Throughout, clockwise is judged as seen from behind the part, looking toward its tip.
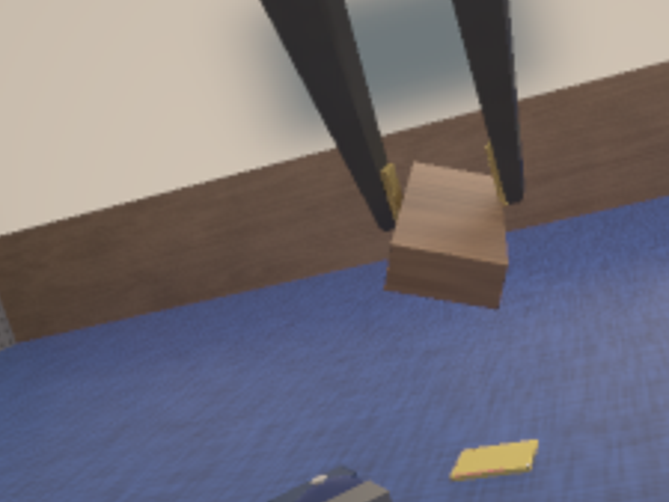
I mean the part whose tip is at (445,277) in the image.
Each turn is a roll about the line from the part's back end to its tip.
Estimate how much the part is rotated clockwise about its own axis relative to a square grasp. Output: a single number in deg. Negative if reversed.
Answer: -25
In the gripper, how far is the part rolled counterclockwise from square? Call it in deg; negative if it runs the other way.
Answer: +25
